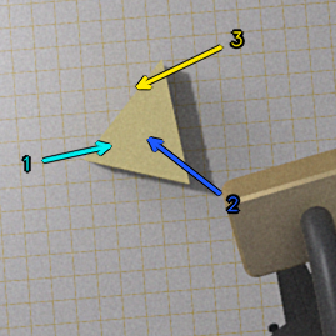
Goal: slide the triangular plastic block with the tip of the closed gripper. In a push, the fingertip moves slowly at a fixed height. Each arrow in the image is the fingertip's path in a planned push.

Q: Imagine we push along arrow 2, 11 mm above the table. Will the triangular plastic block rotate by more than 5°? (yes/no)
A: yes
